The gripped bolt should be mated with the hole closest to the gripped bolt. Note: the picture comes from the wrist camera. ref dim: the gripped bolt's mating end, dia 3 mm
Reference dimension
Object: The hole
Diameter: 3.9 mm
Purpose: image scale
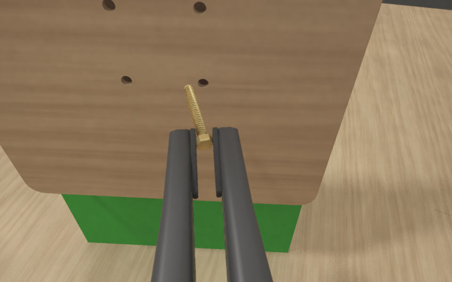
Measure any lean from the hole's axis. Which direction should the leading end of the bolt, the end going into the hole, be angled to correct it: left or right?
right
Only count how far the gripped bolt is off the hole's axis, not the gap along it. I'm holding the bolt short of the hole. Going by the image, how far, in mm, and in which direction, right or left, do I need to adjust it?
4.5 mm, right
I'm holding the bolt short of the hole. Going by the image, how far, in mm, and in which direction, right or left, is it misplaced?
4.5 mm, left
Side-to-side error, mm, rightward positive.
-4.5 mm
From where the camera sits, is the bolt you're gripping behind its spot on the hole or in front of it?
In front
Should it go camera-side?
No.
